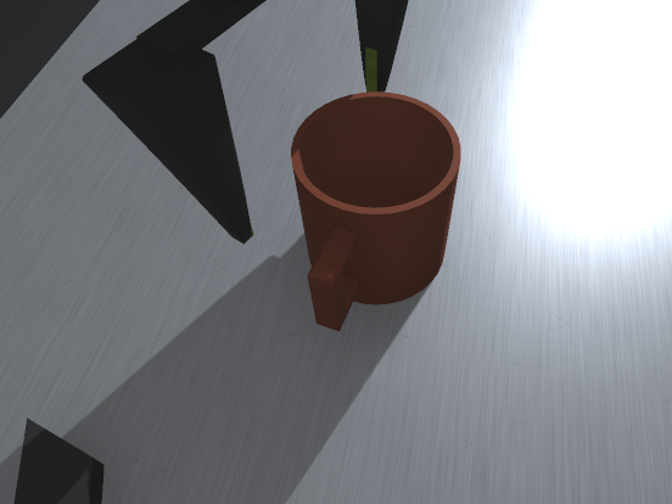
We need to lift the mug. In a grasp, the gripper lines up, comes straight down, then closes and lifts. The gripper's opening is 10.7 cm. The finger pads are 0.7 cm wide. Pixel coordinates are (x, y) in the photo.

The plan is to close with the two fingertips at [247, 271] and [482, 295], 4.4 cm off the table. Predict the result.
It's held firmly, and lifts cleanly.
